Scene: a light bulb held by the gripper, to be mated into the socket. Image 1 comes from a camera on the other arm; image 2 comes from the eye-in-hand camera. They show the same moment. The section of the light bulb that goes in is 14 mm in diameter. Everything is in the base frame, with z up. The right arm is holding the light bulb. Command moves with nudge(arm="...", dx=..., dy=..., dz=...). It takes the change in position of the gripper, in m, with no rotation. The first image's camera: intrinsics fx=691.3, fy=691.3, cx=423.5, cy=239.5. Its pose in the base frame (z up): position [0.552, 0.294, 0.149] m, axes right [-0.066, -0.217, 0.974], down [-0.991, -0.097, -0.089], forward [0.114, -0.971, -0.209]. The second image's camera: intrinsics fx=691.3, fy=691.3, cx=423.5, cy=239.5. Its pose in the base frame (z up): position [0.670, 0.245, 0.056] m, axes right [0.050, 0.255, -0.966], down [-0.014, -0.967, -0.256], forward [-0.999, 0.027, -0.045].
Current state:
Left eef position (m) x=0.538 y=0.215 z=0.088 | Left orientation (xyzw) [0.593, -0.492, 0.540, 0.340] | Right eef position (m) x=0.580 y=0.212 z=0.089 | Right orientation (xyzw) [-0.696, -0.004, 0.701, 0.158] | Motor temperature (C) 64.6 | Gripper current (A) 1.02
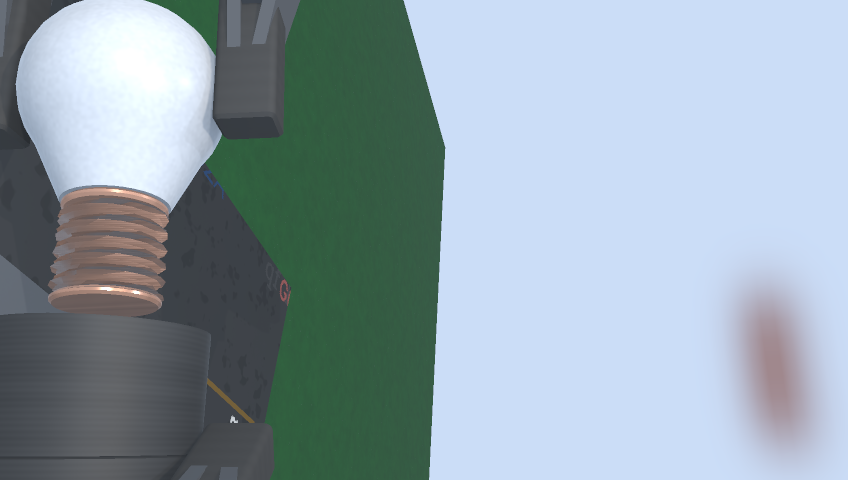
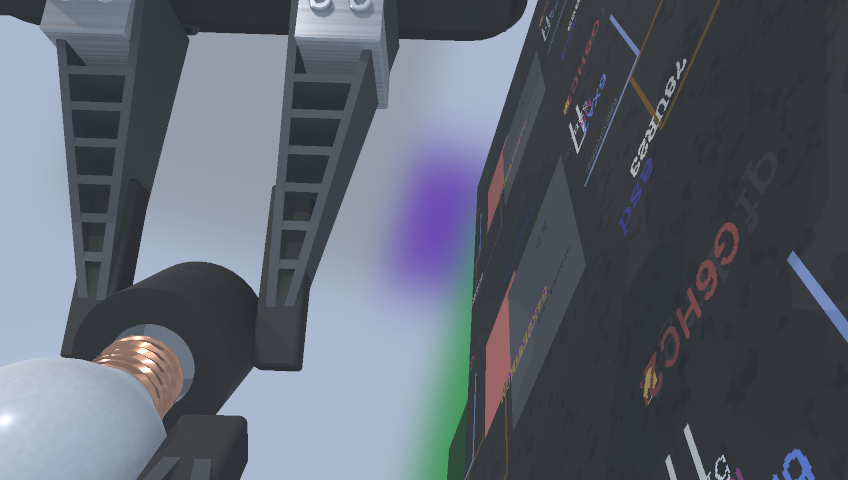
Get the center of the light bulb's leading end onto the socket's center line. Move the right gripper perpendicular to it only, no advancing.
nudge(arm="right", dx=0.000, dy=0.000, dz=0.000)
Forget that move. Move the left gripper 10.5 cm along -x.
nudge(arm="left", dx=-0.105, dy=0.000, dz=0.000)
